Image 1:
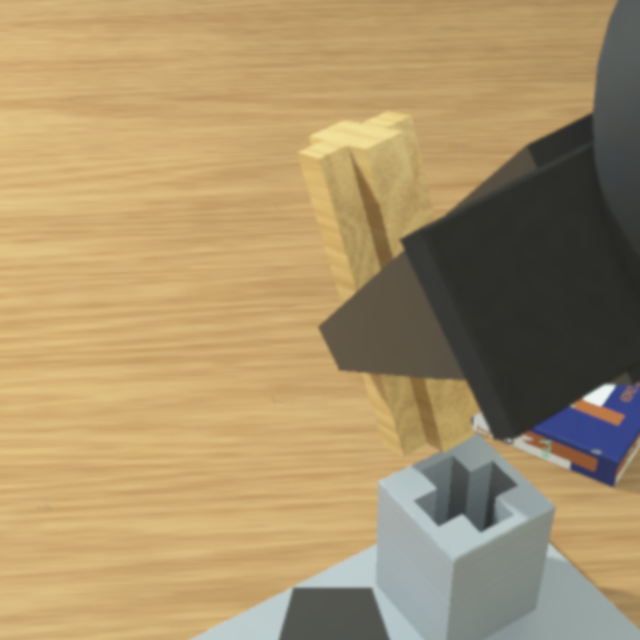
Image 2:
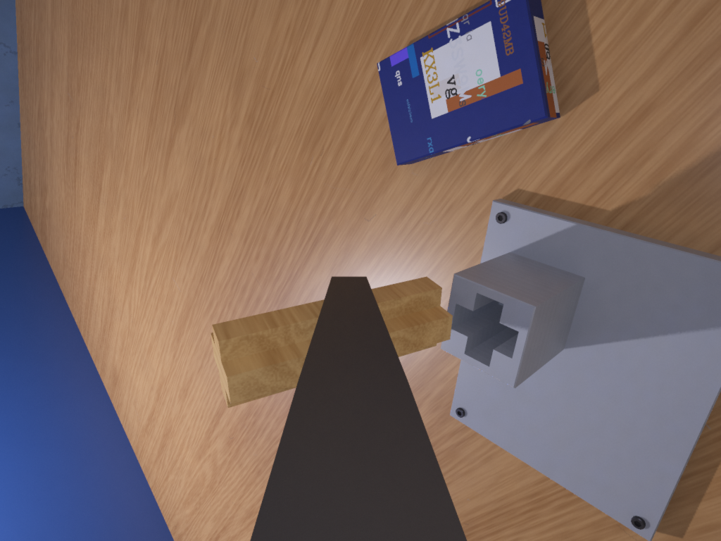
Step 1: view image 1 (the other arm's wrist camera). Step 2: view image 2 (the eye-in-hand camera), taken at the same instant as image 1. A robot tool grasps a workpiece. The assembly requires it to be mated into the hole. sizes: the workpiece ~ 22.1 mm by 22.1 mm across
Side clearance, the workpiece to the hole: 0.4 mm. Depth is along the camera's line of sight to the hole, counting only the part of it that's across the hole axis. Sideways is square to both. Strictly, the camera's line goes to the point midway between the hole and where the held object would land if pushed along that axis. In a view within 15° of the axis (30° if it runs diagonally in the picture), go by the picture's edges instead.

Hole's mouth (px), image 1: (466, 492)
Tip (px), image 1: (431, 428)
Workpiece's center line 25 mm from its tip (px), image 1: (406, 333)
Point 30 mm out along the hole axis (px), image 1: (476, 393)
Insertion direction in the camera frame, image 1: [0.00, 0.67, 0.74]
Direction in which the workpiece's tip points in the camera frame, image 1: [0.26, 0.79, 0.56]
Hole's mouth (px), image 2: (483, 330)
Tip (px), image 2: (431, 311)
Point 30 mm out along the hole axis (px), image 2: (426, 362)
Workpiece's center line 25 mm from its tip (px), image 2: (364, 328)
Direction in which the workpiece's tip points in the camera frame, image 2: [0.90, -0.18, 0.40]
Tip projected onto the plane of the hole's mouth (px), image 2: (442, 306)
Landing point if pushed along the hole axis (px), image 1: (430, 448)
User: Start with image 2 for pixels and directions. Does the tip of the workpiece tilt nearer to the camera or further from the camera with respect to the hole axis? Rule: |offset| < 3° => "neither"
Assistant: Nearer
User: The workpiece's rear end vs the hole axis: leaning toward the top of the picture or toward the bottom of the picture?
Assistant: Up
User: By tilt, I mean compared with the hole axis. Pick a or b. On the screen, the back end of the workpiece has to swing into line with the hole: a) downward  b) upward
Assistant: a
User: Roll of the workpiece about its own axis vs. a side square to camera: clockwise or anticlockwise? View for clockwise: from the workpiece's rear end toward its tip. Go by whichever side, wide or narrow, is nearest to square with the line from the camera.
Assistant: Clockwise
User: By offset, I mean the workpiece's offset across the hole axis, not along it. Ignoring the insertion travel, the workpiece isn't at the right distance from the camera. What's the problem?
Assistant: It's too far from the camera.
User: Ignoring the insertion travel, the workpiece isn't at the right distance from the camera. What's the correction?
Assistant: Bring it closer to the camera.
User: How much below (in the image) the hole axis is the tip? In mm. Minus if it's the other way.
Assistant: -12.9
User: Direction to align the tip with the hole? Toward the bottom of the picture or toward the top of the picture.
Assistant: Down
